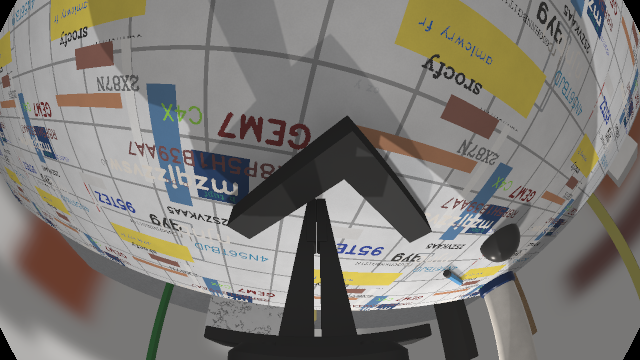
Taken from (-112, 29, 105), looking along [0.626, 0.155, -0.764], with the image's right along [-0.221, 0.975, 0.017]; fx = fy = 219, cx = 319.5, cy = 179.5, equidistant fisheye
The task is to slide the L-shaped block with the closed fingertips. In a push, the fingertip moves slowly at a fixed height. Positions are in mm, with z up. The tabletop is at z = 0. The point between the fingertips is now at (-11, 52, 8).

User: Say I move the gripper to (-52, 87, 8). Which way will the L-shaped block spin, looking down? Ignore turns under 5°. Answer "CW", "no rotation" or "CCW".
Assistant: no rotation

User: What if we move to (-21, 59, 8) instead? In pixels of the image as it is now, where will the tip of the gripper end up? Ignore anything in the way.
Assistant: (331, 196)

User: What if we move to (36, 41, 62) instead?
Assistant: (287, 307)

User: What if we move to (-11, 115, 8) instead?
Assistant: (401, 216)
